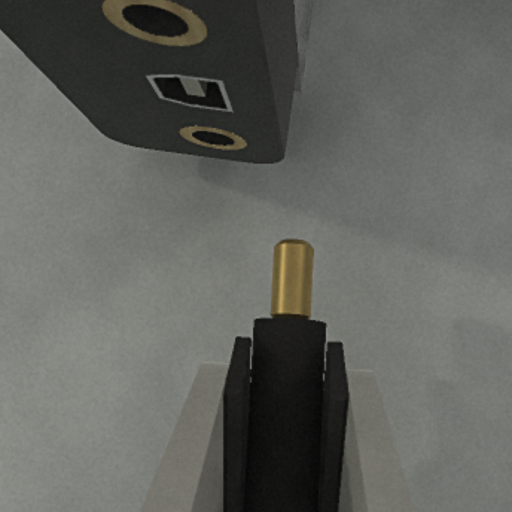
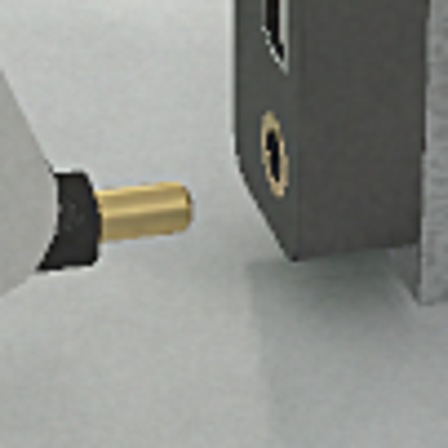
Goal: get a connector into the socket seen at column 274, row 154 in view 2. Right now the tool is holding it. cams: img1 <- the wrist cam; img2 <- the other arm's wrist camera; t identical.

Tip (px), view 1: (294, 242)
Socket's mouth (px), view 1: (213, 138)
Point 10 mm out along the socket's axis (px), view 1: (203, 208)
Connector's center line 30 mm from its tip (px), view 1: (283, 462)
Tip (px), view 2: (186, 205)
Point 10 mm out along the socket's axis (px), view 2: (186, 165)
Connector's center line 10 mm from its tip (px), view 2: (95, 217)
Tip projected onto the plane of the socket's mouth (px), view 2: (308, 189)
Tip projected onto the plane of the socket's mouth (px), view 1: (308, 145)
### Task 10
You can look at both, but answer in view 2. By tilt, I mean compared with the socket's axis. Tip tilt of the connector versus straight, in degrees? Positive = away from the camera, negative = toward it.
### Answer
+6°
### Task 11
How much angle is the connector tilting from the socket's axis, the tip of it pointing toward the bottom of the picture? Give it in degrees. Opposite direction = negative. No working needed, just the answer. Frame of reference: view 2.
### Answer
1
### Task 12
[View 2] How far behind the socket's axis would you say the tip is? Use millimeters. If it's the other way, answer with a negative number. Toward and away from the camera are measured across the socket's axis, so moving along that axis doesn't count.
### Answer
-13.1
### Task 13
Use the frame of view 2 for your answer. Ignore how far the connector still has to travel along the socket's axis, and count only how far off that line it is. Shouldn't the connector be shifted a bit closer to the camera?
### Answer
No
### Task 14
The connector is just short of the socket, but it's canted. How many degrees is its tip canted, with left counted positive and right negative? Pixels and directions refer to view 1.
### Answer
+5°
